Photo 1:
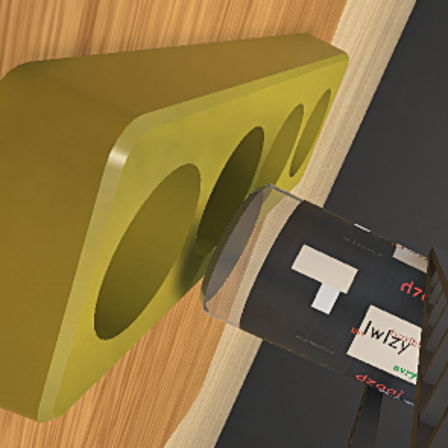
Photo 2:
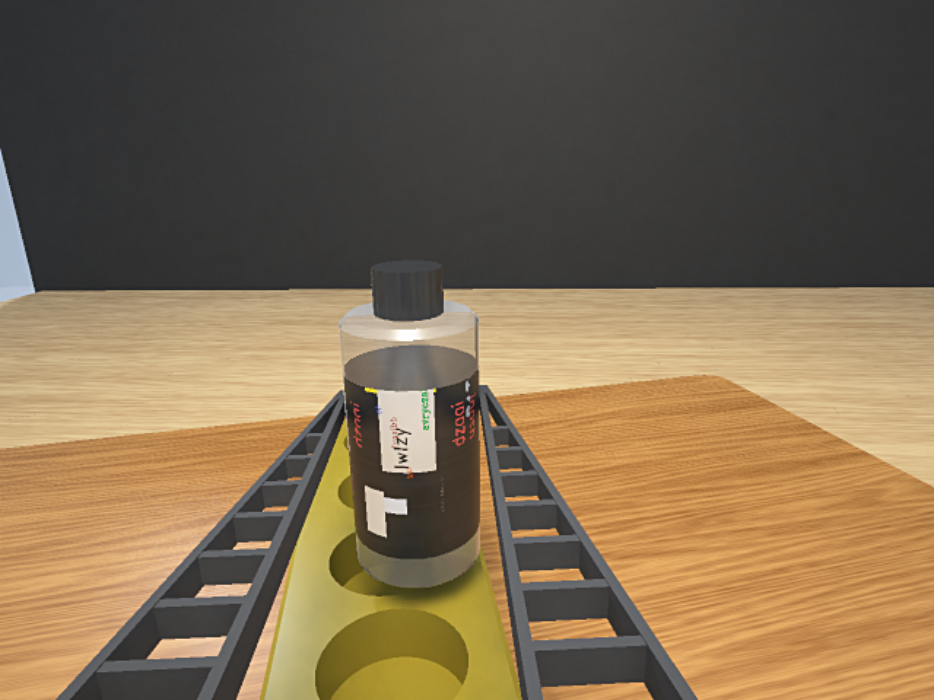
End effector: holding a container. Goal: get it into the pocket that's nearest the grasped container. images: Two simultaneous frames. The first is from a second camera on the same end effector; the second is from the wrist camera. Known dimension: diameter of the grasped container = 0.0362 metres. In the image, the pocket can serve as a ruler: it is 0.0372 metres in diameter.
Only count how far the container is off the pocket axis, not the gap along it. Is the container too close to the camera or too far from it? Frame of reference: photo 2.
Too close
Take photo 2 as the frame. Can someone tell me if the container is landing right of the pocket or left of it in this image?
It's landing right of it.
